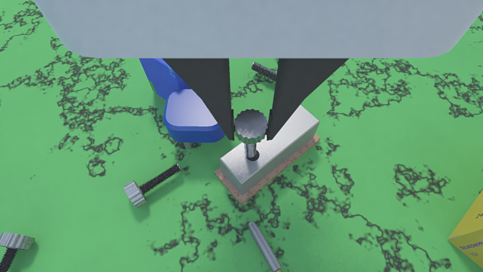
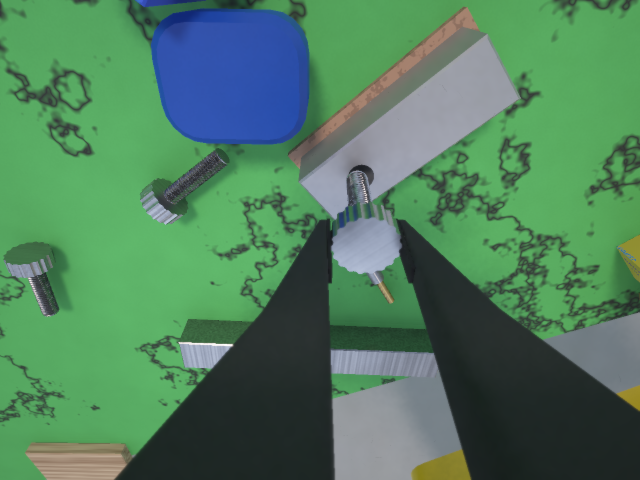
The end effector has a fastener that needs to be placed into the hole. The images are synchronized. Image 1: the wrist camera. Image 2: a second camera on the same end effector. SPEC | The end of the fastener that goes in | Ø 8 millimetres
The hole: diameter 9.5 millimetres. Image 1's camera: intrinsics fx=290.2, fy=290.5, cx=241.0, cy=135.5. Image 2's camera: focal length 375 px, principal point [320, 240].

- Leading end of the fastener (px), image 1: [250, 152]
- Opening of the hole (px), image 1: [252, 154]
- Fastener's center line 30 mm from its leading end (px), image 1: [250, 131]
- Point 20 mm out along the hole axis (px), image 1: [253, 141]
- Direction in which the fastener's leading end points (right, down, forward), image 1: [0.02, 0.46, 0.89]
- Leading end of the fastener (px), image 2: [356, 180]
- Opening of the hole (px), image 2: [361, 177]
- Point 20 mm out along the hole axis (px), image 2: [366, 203]
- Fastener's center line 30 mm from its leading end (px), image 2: [363, 227]
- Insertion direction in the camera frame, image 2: [0.01, -0.56, 0.83]
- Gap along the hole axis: 3.3 mm
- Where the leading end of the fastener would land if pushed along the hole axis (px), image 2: [356, 176]
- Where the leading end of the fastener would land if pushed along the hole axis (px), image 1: [250, 154]

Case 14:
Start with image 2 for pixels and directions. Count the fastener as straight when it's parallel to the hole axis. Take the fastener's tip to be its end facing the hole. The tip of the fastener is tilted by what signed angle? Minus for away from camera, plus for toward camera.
+2°

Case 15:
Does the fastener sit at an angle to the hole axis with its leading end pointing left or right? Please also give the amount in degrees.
Right, 1°

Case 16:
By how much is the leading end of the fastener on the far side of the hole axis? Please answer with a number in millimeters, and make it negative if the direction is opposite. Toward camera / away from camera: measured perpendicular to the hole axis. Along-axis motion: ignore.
-0.6

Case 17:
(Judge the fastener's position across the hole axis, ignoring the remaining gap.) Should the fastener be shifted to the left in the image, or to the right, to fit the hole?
It should be shifted to the right.

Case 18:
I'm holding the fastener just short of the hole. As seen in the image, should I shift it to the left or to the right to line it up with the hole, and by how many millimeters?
To the right, 1.7 mm
